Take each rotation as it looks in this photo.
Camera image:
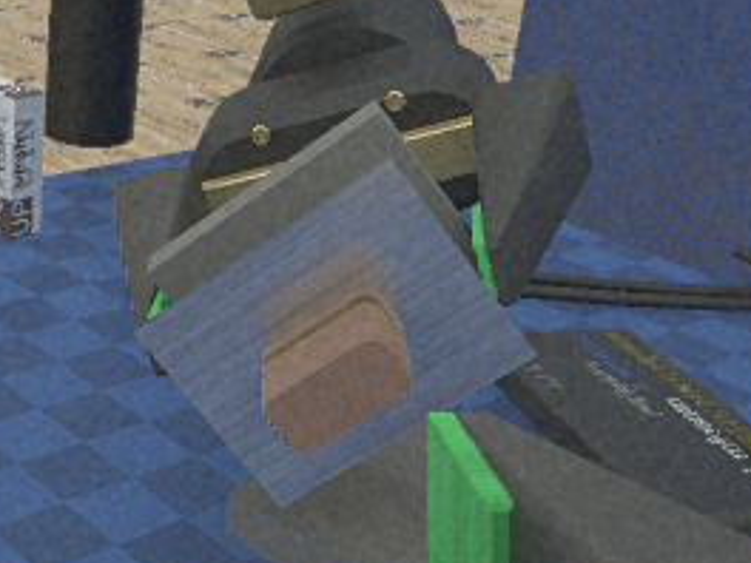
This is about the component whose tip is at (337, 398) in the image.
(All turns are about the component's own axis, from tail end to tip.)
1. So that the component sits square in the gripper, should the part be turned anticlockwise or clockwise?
clockwise

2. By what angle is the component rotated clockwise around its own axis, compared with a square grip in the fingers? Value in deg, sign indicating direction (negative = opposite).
-20
